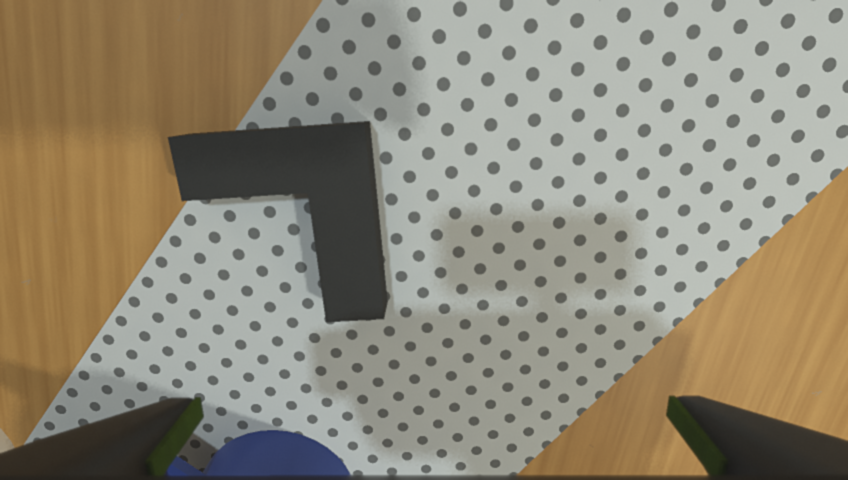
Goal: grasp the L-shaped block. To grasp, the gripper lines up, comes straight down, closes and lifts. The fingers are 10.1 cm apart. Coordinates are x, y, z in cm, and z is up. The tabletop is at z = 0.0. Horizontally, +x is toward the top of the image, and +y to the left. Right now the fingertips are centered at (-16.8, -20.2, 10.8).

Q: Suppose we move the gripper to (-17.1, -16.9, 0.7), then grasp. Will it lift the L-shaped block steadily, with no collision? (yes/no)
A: yes

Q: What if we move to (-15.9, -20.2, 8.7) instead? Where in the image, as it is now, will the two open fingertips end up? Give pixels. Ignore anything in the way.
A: (235, 324) and (633, 322)

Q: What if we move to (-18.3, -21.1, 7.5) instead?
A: (291, 379) and (638, 377)

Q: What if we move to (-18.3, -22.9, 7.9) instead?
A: (352, 390) and (710, 389)

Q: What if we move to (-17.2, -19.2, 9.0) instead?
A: (198, 375) and (593, 373)

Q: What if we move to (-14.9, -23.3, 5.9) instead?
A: (371, 253) and (705, 250)

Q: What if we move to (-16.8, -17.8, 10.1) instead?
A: (118, 384) and (551, 382)

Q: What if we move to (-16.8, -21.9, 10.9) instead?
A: (282, 410) and (752, 408)

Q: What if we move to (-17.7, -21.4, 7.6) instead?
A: (300, 364) and (652, 362)
